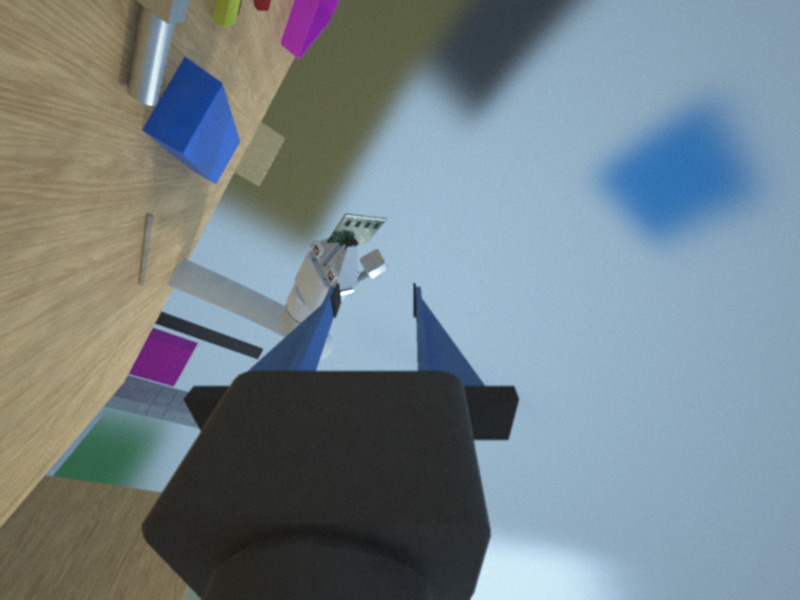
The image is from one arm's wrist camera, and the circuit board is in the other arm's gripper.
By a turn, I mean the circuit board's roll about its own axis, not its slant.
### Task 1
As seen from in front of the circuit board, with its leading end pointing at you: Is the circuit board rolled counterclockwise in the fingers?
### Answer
no
